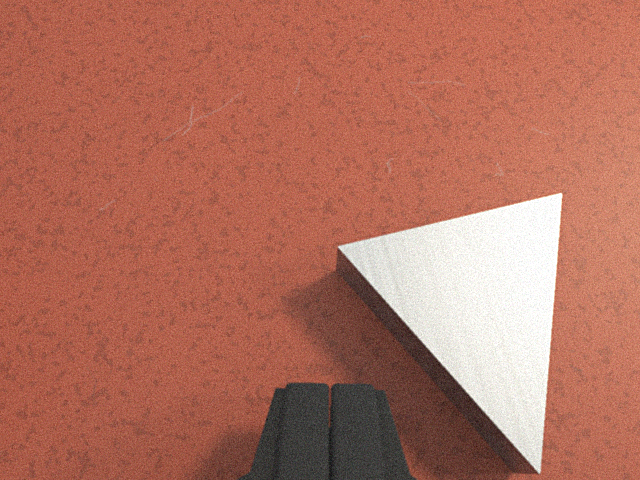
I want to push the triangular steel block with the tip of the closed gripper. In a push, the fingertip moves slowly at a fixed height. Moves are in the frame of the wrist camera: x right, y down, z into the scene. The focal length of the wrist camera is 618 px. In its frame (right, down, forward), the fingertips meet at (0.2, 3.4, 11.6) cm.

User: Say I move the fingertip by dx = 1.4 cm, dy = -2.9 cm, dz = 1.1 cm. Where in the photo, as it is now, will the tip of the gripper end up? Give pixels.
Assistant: (395, 264)

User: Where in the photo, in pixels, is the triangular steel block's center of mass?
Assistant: (468, 306)

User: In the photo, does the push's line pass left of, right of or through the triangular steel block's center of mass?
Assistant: Left of it

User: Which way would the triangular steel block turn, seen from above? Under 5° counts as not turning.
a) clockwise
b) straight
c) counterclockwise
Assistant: a

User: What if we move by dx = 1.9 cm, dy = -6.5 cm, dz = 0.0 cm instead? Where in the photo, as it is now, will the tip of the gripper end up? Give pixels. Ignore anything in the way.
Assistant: (433, 76)
